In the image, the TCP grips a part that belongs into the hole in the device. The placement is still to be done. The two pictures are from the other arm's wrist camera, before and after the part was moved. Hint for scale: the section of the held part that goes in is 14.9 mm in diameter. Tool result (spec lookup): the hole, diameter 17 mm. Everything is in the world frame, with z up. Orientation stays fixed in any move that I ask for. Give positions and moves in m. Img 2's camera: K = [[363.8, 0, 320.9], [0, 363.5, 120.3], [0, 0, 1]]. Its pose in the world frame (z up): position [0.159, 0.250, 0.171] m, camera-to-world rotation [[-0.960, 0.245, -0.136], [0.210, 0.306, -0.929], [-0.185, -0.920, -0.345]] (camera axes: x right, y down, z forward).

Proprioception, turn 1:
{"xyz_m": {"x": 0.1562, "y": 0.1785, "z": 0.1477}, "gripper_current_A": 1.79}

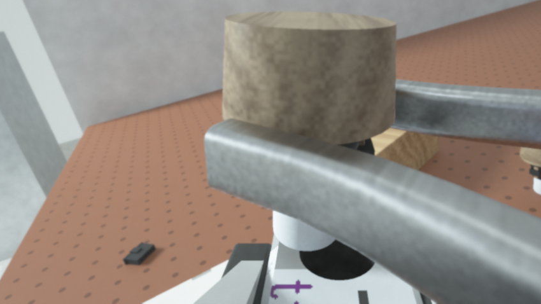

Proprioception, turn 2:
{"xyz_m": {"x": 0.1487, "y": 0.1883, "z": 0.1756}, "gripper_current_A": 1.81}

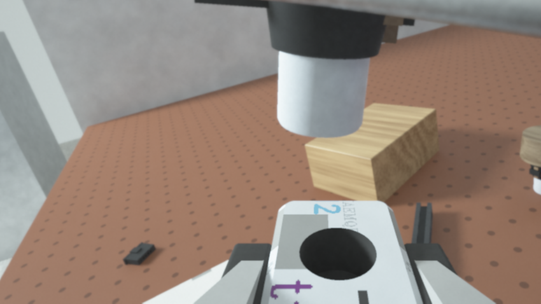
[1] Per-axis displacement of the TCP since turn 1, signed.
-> {"x": -0.0075, "y": 0.0098, "z": 0.0279}

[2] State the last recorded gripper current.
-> 1.81 A

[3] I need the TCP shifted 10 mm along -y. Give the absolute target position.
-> {"x": 0.1487, "y": 0.1783, "z": 0.1756}
